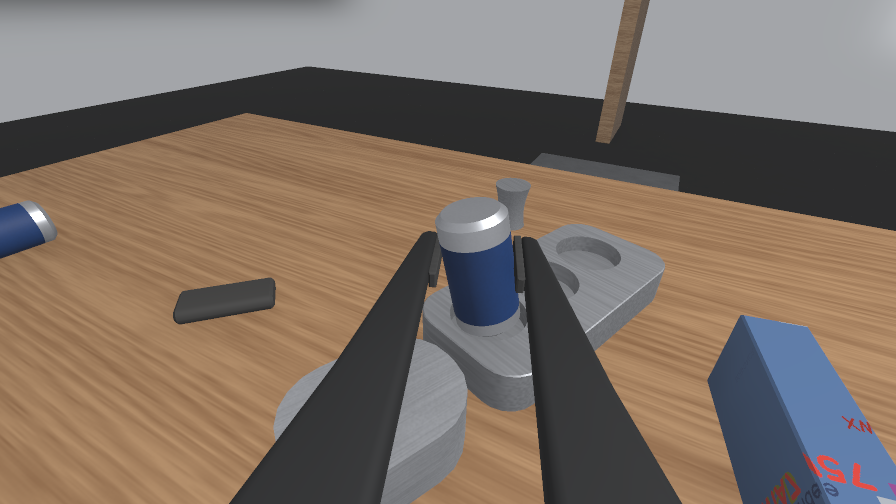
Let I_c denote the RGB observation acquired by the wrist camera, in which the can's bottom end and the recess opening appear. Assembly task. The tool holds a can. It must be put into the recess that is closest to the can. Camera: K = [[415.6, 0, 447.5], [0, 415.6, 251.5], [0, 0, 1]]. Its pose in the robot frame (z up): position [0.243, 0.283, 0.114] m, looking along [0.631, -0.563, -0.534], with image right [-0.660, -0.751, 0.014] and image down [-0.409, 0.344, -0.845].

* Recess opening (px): (488, 313)
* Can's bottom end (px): (488, 318)
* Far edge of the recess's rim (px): (490, 289)
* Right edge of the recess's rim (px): (527, 317)
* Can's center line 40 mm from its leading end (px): (471, 214)
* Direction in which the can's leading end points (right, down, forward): [0.18, 0.86, 0.49]
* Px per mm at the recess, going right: 2.8
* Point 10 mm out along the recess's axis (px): (490, 290)
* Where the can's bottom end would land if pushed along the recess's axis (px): (488, 323)
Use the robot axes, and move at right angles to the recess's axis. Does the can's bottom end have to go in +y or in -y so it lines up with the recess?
-y
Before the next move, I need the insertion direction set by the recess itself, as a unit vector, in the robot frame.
[0.00, 0.00, -1.00]
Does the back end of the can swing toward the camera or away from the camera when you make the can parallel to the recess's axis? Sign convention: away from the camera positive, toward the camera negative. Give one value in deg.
-1
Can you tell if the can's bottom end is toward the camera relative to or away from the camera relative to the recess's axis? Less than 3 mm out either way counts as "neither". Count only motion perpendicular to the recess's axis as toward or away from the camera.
Toward
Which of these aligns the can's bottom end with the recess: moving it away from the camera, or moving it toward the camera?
Away
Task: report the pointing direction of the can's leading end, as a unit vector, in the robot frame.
[-0.16, -0.11, -0.98]
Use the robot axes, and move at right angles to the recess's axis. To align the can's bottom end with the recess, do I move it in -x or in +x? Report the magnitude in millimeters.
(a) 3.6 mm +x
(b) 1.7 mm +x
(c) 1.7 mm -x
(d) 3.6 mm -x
a
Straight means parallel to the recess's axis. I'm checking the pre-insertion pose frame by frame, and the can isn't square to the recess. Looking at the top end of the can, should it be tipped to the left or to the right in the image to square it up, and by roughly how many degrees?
To the right, about 11°
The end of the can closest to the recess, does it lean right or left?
It leans right.
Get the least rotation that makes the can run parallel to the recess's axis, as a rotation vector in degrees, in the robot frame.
[7, -9, 0]
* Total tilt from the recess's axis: 11°
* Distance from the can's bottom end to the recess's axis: 5.4 mm
